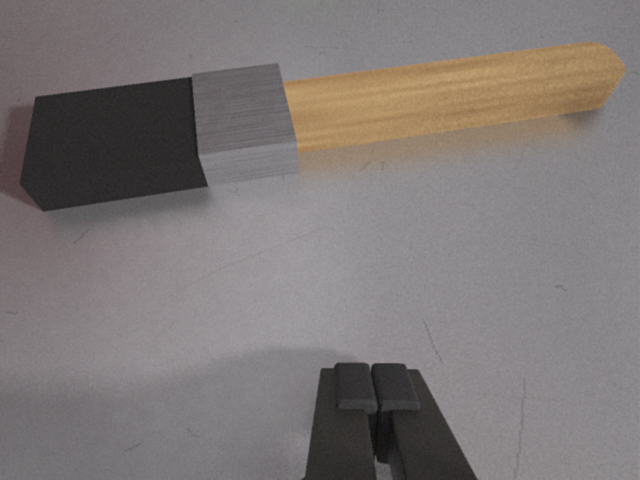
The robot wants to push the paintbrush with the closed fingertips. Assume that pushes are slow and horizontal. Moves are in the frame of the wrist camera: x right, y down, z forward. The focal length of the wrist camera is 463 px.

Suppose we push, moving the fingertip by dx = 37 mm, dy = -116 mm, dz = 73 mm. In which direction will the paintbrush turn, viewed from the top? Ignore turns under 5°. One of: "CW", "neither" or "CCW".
CCW
